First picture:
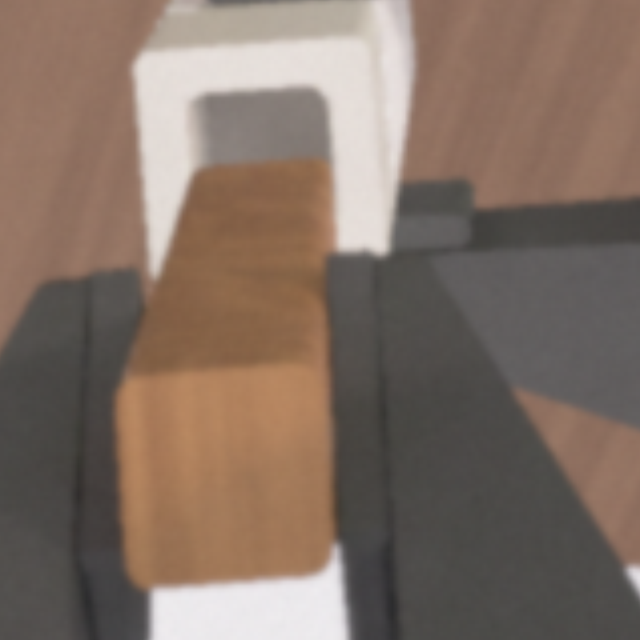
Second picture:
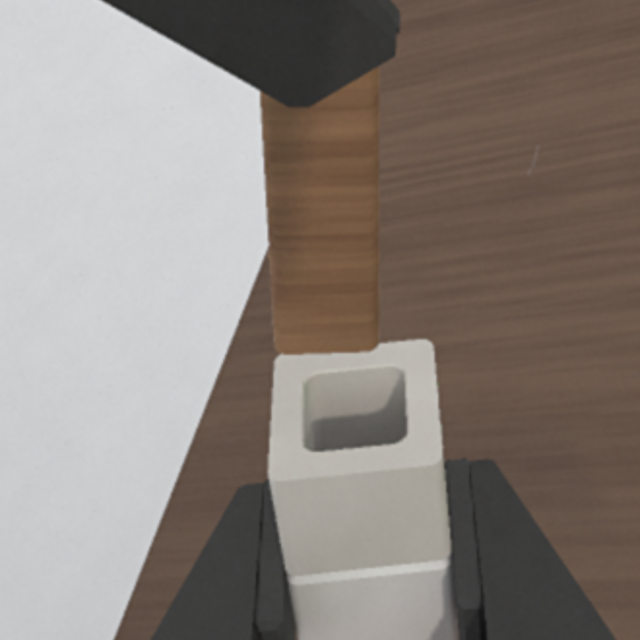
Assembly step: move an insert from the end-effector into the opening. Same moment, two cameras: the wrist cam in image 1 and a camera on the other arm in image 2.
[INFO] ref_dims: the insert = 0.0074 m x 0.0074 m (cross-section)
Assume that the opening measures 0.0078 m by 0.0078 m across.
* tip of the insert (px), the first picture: (264, 236)
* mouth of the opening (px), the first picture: (260, 162)
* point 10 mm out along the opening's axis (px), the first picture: (243, 215)
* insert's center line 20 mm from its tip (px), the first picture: (249, 330)
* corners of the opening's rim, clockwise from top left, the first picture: (182, 95), (326, 84), (338, 229), (194, 239)
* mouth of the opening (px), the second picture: (354, 406)
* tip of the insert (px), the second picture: (327, 314)
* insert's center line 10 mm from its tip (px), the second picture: (324, 209)
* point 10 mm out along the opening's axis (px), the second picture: (341, 307)
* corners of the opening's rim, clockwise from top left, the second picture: (304, 373), (403, 363), (408, 441), (302, 452)
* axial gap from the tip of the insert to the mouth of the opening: 11 mm
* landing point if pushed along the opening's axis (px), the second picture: (342, 418)
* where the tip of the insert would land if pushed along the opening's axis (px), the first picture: (281, 179)
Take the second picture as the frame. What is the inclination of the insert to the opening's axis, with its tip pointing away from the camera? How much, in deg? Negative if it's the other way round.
4
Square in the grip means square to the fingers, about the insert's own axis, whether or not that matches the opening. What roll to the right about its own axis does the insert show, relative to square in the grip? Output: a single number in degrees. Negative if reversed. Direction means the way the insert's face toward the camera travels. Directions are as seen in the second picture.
0
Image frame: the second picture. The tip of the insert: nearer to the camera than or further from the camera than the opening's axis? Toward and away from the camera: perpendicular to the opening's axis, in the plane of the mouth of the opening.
nearer
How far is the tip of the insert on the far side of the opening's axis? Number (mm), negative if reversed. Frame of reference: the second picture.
-1
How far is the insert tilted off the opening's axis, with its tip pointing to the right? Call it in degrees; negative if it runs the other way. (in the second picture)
-5
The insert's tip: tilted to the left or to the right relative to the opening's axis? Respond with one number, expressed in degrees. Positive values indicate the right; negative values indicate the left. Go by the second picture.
-5
